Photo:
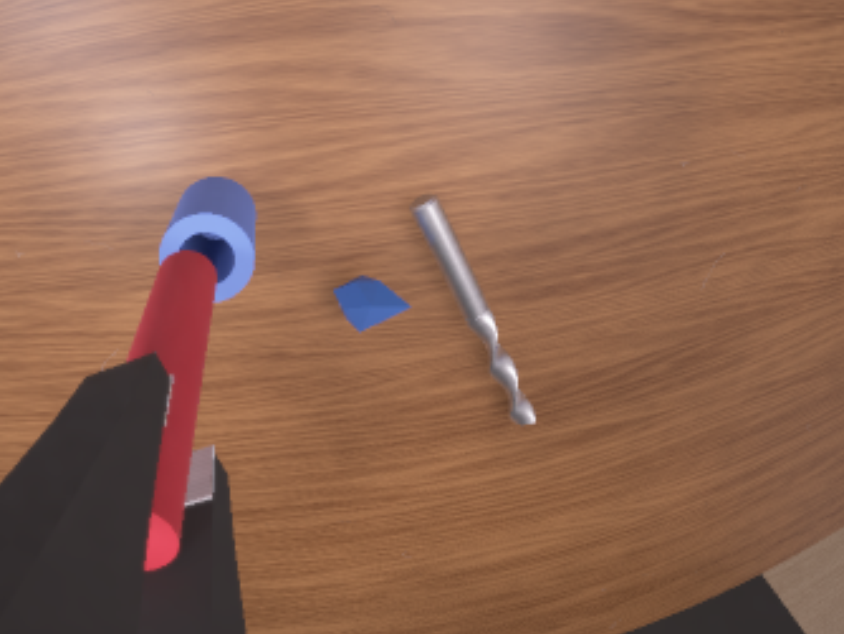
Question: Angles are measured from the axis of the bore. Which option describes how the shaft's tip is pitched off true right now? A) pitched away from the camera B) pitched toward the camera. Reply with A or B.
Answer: B

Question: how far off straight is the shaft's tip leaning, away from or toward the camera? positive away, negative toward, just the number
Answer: -2.0°

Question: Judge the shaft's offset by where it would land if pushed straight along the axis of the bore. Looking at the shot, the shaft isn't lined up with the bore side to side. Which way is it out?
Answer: Left
